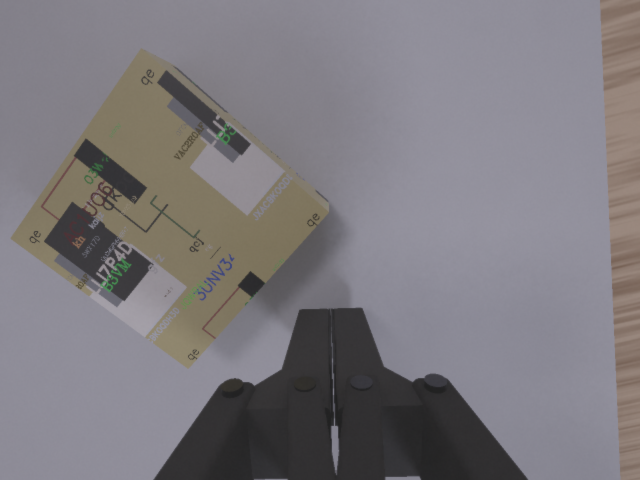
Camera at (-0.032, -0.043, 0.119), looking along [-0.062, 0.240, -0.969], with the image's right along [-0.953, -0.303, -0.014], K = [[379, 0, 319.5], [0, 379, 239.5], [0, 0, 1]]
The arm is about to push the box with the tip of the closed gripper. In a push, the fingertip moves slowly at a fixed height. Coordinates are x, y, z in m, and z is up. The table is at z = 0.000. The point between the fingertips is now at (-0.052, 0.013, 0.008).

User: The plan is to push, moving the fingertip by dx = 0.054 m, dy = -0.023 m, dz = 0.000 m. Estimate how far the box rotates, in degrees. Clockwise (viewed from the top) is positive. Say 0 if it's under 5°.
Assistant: 0

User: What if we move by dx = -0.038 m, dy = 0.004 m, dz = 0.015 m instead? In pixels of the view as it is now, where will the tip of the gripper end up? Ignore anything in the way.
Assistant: (451, 405)

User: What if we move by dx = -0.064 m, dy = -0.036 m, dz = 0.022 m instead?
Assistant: (616, 325)

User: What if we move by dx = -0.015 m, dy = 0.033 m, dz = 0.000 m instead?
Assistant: (342, 426)
